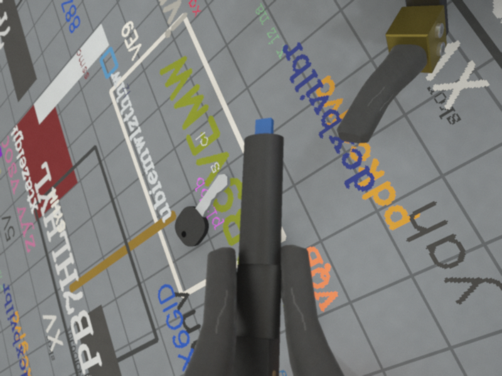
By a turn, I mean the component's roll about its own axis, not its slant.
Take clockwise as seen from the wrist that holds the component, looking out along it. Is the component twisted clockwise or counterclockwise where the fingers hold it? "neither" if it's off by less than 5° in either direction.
counterclockwise
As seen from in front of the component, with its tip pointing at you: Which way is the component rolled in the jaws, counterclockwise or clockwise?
clockwise
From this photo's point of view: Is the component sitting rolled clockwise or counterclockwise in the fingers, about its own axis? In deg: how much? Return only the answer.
counterclockwise, 23°
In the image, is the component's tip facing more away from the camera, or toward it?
away
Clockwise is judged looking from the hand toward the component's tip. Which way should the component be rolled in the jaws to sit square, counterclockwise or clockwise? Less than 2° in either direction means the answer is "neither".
clockwise
